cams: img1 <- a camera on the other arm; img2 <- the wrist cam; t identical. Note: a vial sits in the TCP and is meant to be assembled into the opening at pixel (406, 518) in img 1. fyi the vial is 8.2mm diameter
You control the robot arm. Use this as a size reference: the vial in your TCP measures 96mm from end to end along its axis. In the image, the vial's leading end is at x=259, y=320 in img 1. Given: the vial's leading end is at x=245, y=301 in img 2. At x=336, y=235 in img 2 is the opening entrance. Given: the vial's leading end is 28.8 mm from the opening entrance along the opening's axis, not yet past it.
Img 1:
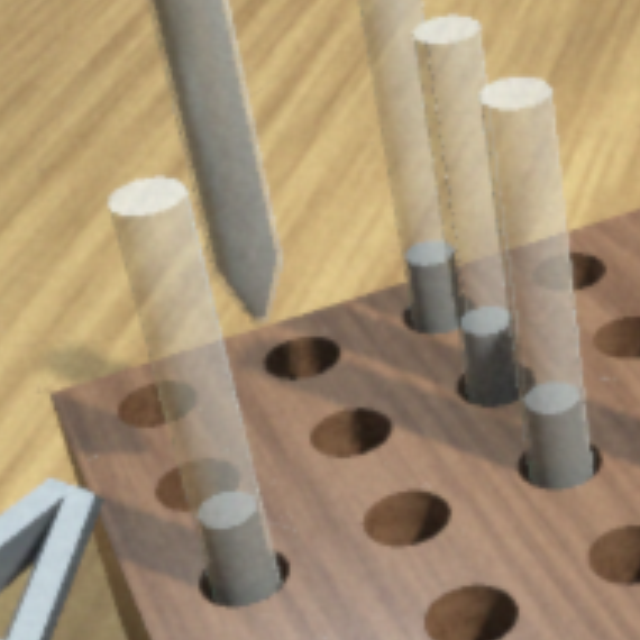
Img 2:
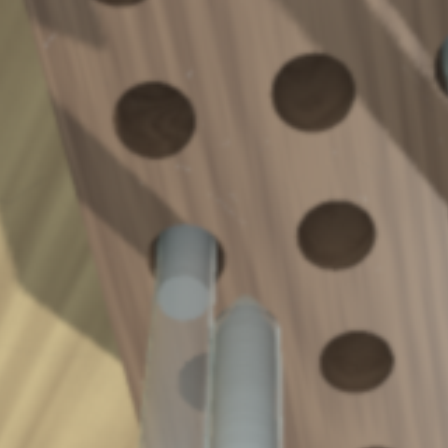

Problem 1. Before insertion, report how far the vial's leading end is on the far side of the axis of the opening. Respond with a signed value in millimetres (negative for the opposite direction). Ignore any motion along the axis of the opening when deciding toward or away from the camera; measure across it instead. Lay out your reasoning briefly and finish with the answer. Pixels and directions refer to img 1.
Img 1: tip at x=259, y=320, opening at x=406, y=518
Img 2: tip at x=245, y=301, opening at x=336, y=235
Let g be the gap along the axis, d the offset away from img 1's camera, and s the offset to the right in img 1
s ≈ -12.6 mm
In img 1 it looks 26.2 mm out along the axis: 0.79 g + 0.62 d + 0.02 s = 26.2
In img 2 it looks 6.8 mm out along the axis: 0.48 g - 0.87 d + 0.13 s = 6.8
Solving: g = 28.7 mm, d = 6.1 mm
Answer: 6.1

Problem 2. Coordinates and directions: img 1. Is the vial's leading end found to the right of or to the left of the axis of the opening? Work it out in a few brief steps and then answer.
Tip at x=259, y=320, opening at x=406, y=518
Gap along the axis ≈ 28.8 mm
Pushed straight in, it lands at x=302, y=509
Its miss has a component of 100.9 px left
Scale that way ≈ 8.02 px/mm
Offset = 100.9 / 8.02 = 12.6 mm
Answer: Left
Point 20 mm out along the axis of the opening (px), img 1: x=383, y=388
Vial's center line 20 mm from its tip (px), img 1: x=226, y=170
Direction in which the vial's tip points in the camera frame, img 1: [0.07, 0.82, 0.56]
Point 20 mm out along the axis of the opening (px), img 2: x=342, y=311
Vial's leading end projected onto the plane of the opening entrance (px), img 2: x=247, y=191
